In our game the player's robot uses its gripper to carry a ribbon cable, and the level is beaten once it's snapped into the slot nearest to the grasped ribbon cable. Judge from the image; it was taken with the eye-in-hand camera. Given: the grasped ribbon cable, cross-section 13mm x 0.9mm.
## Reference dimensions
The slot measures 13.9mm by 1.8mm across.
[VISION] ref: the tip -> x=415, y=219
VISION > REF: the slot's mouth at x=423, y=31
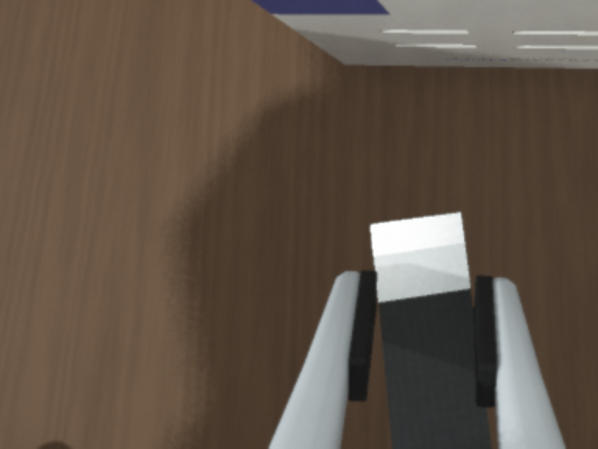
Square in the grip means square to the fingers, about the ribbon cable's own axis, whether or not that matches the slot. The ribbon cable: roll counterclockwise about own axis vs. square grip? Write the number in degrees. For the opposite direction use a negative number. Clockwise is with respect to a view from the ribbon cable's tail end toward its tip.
-3.8
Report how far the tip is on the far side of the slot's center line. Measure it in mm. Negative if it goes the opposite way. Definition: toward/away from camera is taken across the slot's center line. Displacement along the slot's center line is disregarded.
-3.5
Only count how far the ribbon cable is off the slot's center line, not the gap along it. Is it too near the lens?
Yes
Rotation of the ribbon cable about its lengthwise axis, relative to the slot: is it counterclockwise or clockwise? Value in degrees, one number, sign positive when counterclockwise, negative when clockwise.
-13.0
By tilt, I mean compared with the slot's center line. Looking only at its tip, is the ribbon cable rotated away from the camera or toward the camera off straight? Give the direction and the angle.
Away from the camera, 1.7°
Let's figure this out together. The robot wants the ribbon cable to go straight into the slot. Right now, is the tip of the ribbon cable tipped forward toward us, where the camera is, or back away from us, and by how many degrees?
Back away from us, 1.7 degrees.
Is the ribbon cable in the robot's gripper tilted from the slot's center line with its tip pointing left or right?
Left
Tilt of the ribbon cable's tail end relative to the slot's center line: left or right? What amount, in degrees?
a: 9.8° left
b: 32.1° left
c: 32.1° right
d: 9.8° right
d
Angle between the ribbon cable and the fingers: 49.9°
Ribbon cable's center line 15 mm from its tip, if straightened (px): x=410, y=335
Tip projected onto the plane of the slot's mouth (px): x=424, y=27
